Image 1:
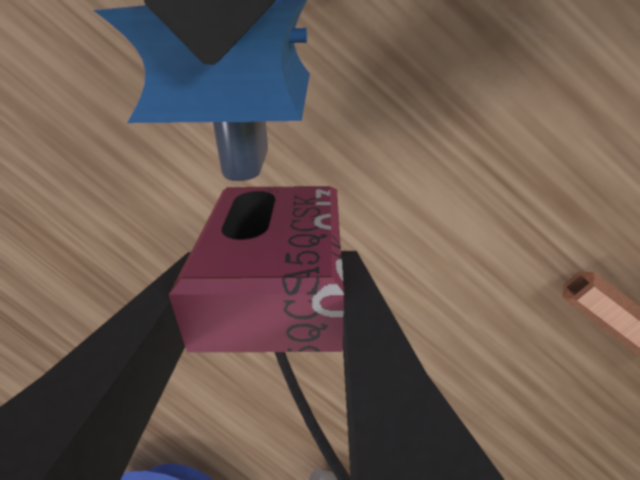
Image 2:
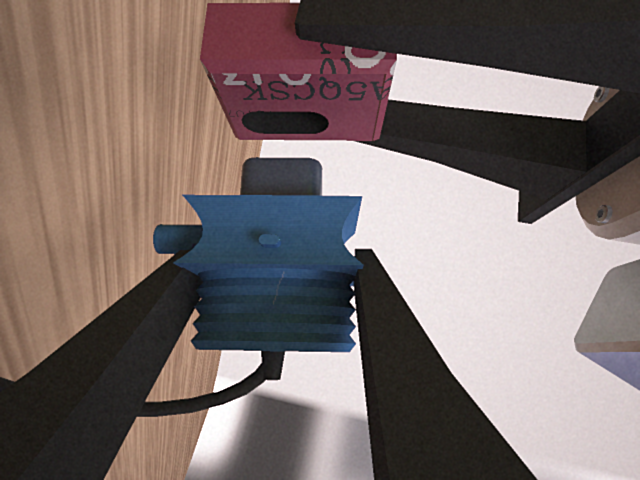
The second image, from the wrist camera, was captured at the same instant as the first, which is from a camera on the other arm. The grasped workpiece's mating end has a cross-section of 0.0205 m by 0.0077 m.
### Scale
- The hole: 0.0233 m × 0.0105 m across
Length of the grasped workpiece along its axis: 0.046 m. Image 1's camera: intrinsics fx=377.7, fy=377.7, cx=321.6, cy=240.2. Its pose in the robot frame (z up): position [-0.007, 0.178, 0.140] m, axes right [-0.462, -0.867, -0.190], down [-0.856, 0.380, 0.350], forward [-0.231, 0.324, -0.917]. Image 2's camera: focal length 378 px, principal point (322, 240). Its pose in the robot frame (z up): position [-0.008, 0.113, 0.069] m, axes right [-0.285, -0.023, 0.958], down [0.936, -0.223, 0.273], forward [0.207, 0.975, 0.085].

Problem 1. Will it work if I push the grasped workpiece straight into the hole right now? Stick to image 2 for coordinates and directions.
Yes. It's lined up and straight, so guide it straight in.
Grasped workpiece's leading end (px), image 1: (247, 162)
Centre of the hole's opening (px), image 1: (250, 212)
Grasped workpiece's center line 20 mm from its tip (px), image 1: (233, 60)
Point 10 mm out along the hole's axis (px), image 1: (244, 173)
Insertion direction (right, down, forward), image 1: [0.01, 0.83, 0.55]
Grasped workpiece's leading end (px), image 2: (282, 164)
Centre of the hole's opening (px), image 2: (285, 123)
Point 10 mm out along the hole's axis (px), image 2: (283, 156)
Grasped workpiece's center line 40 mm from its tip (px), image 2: (274, 324)
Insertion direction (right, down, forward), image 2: [0.02, -0.96, 0.28]
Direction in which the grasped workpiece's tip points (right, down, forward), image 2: [0.02, -0.96, 0.28]
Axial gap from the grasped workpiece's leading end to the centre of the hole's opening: 13 mm
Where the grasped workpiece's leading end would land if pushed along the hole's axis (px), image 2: (285, 121)
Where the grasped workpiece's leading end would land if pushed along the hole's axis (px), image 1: (253, 212)

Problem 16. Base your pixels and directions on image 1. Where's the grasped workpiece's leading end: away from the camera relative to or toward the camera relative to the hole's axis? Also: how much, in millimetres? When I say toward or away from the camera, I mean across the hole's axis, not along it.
0 mm
